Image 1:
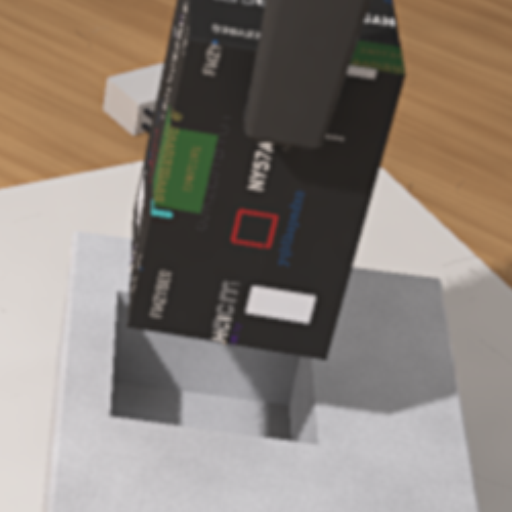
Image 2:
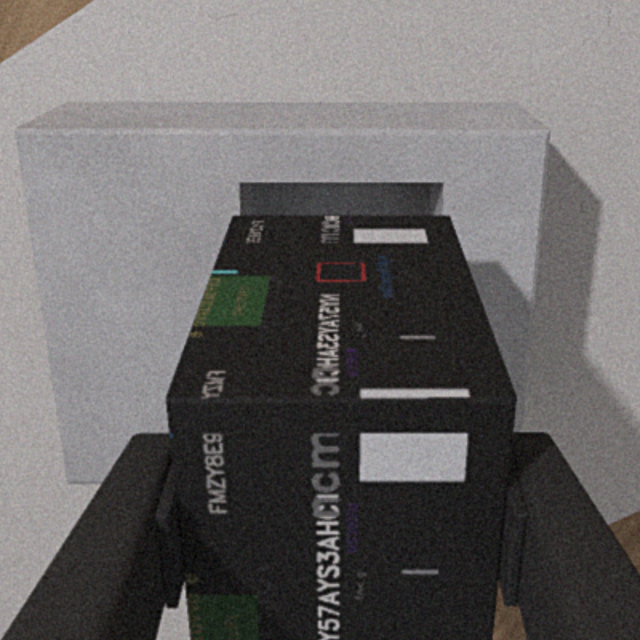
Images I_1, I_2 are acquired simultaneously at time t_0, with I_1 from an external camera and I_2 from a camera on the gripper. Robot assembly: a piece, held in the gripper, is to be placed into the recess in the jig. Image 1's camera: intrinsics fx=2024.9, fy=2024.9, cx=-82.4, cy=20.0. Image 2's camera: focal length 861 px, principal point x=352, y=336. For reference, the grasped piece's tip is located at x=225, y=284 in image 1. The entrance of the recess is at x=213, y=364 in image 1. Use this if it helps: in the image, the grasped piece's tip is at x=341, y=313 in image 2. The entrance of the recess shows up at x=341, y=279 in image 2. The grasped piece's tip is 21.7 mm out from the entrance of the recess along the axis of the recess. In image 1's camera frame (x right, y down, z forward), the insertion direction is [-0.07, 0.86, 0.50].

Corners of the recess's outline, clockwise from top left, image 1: x=116, y=290, x=308, y=315, x=318, y=445, x=109, y=416
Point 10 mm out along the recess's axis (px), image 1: x=219, y=328
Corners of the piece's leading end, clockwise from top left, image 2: x=235, y=216, x=447, y=216, x=437, y=400, x=245, y=400
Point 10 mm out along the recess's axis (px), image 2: x=341, y=295
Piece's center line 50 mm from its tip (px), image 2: x=341, y=452
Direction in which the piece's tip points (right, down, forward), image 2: [-0.01, -0.43, 0.90]
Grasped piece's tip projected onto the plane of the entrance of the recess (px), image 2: x=341, y=277
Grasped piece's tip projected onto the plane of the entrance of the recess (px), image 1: x=210, y=363

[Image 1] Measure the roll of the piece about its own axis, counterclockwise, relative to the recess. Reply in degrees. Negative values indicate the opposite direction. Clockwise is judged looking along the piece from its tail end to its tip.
0

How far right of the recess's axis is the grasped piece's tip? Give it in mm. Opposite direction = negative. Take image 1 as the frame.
-0.5

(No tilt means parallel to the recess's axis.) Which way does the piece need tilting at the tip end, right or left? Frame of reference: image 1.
Right

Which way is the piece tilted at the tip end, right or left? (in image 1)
Left
